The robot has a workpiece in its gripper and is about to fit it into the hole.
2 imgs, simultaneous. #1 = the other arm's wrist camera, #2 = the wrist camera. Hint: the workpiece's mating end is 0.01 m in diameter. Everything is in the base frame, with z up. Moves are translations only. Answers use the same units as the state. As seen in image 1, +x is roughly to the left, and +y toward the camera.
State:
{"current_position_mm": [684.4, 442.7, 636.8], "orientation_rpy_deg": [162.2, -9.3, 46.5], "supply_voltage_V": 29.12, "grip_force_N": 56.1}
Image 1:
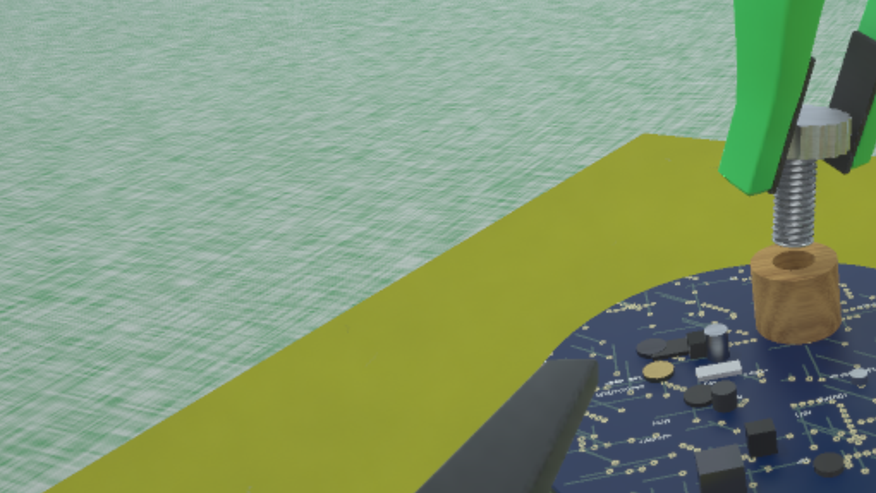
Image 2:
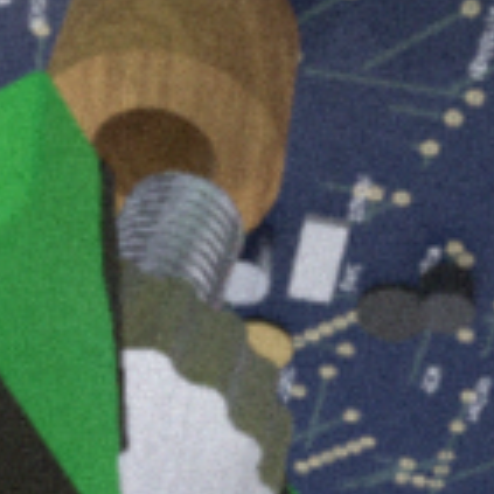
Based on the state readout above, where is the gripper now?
[684.4, 442.7, 636.8]
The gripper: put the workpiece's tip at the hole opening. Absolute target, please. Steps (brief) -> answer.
Now at [684.4, 442.7, 636.8]
Move by [0.1, -3.4, -6.5]
x: 684.4 + 0.1 = 684.5
y: 442.7 - 3.4 = 439.3
z: 636.8 - 6.5 = 630.3
Answer: [684.5, 439.3, 630.3]
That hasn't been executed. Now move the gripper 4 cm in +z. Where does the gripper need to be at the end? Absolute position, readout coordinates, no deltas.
[684.4, 442.7, 676.8]
